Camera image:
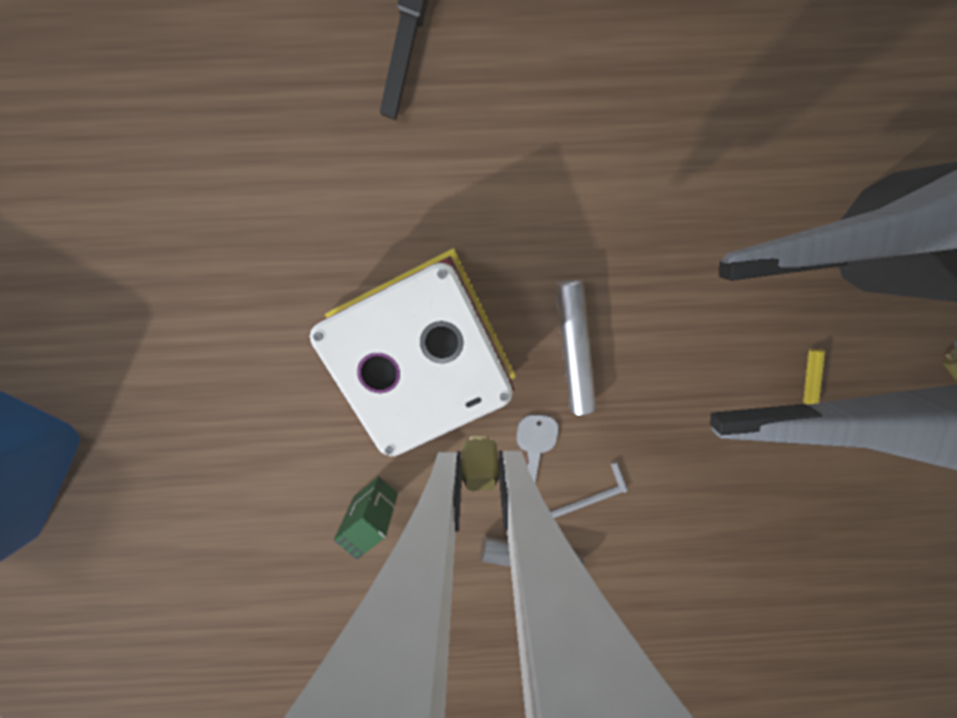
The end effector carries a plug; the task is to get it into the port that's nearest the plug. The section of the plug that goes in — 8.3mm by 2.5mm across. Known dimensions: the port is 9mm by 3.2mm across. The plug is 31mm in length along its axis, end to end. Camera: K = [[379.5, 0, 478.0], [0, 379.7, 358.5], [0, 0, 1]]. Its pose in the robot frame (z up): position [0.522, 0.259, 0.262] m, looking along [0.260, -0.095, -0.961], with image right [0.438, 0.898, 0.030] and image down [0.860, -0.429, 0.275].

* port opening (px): [473, 402]
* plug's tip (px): [479, 438]
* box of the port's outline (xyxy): [465, 397, 481, 407]
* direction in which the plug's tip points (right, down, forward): [-0.01, -0.32, 0.95]
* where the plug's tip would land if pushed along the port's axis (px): [476, 400]
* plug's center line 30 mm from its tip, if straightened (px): [482, 480]

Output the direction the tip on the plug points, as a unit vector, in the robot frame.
[-0.03, 0.04, -1.00]

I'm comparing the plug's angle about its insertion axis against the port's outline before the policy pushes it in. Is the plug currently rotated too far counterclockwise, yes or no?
No.

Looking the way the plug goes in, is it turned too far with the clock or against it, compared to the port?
With it

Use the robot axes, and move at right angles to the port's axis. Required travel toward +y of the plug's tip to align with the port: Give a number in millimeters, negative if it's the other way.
-2.0

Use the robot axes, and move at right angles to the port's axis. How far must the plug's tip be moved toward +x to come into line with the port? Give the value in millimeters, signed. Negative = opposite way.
0.0

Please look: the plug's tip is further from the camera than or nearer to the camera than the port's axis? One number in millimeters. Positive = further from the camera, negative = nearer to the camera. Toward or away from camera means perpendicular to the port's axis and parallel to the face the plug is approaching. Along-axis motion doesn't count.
-0.8

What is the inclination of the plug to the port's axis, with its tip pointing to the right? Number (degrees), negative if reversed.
+1.4

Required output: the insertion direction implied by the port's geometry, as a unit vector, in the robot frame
[0.00, 0.00, -1.00]

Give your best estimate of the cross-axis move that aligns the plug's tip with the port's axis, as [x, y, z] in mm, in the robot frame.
[0.0, -2.0, 0.0]
